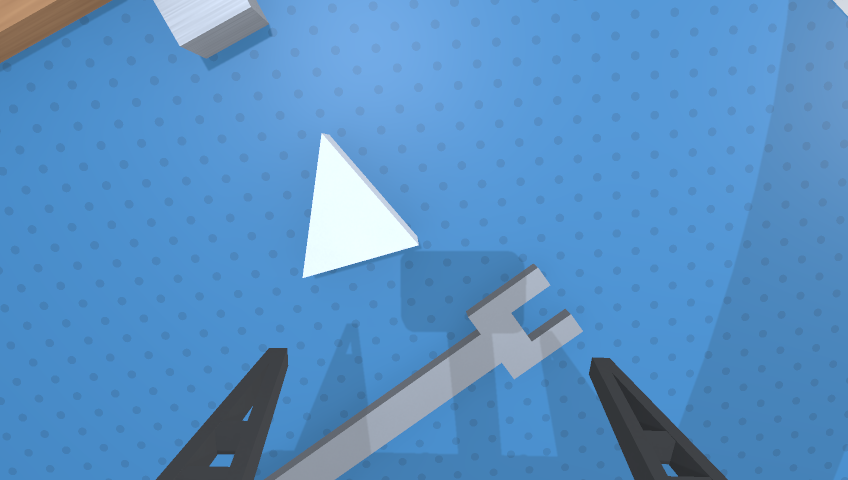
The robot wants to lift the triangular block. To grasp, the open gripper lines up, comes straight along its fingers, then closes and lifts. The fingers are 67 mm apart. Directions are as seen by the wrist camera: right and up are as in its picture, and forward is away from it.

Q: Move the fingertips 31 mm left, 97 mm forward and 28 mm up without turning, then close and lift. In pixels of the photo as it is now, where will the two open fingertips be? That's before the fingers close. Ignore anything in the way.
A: (263, 232) and (438, 239)

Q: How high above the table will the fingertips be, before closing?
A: 5 mm

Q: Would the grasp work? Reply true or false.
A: true

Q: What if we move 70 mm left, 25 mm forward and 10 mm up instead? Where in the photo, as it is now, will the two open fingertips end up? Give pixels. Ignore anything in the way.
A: (38, 301) and (297, 309)

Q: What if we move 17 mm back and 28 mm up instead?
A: (267, 229) and (614, 242)

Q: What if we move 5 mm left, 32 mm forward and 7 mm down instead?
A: (296, 359) and (540, 366)
